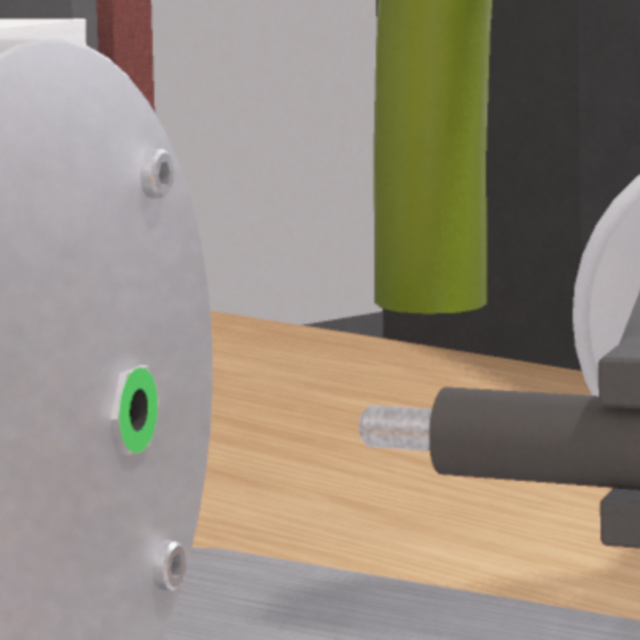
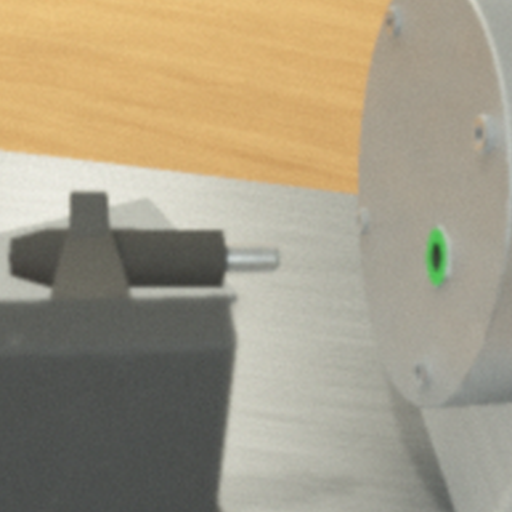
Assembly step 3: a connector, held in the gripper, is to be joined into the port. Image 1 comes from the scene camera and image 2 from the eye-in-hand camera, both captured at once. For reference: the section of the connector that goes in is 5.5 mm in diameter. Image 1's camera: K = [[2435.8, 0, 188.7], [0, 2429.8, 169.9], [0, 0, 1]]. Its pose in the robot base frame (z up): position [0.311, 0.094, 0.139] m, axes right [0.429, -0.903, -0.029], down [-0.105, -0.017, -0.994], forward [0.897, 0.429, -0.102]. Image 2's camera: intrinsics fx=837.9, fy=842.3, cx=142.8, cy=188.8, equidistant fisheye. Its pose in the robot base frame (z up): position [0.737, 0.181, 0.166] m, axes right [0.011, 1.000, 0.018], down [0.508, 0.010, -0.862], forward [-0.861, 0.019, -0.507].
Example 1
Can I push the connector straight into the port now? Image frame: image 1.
Yes. It's lined up and straight, so push it straight in.
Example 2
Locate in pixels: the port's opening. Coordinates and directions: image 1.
(138, 410)
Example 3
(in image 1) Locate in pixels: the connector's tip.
(364, 425)
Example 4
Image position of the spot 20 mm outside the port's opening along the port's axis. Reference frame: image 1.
(272, 418)
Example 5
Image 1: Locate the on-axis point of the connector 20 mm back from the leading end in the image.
(510, 435)
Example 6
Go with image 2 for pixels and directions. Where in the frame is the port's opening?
(436, 256)
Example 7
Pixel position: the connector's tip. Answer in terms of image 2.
(278, 258)
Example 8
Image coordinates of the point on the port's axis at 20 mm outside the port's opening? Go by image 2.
(342, 257)
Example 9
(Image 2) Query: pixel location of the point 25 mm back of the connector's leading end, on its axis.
(150, 258)
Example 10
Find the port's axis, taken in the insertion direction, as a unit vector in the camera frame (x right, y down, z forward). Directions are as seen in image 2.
[1.00, 0.01, 0.02]
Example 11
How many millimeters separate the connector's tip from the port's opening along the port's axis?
33.1 mm
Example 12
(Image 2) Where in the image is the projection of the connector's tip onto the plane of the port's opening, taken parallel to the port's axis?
(436, 257)
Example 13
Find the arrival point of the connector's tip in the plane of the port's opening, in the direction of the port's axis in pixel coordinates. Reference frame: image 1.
(139, 410)
